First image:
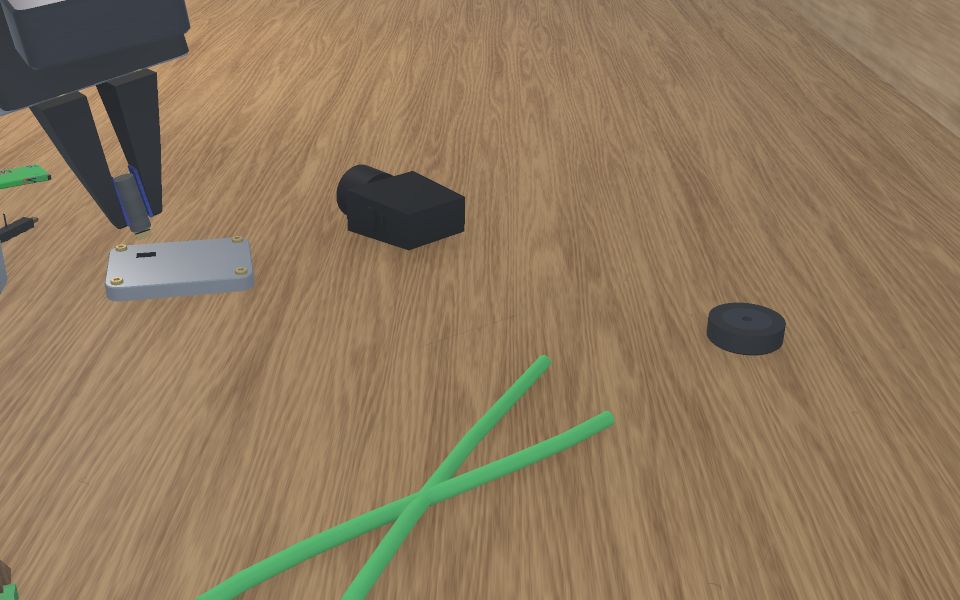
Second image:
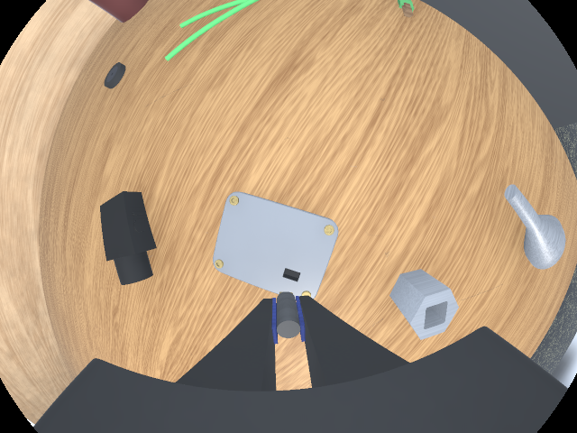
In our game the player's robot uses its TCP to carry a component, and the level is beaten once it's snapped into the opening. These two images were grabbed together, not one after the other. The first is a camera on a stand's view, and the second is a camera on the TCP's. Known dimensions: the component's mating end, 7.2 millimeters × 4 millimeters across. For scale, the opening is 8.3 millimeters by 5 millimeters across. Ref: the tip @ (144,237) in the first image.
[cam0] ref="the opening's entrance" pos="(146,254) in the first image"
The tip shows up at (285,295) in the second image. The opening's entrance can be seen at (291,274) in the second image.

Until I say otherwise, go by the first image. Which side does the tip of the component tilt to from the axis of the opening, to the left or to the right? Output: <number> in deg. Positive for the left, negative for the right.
-11.8

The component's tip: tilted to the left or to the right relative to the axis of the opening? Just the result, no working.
Right

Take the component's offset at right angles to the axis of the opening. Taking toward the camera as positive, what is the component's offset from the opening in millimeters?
-10.7 mm

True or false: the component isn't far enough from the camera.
False

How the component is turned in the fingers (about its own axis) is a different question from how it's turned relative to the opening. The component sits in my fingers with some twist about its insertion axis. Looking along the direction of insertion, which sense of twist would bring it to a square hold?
Counterclockwise

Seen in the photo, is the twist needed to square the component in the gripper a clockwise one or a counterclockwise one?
It's a counterclockwise twist.

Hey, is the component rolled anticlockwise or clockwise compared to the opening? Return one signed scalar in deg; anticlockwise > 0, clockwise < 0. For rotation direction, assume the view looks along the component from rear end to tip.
11.4

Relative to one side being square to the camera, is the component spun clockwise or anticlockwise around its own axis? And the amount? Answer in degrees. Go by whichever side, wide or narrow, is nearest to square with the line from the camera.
Can't tell exactly from this view: probably between 10.0 degrees clockwise and 20.0 degrees anticlockwise. I'd look again from closer, or from another side.
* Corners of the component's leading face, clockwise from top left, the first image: (136,238), (151,233), (152,236), (137,241)
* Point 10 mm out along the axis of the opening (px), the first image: (143,235)
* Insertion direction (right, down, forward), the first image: [-0.02, 0.90, 0.43]
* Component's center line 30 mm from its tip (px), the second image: (288,328)
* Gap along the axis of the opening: 4.7 mm
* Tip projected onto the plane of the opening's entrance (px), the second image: (286,291)
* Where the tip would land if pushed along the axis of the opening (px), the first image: (145,246)
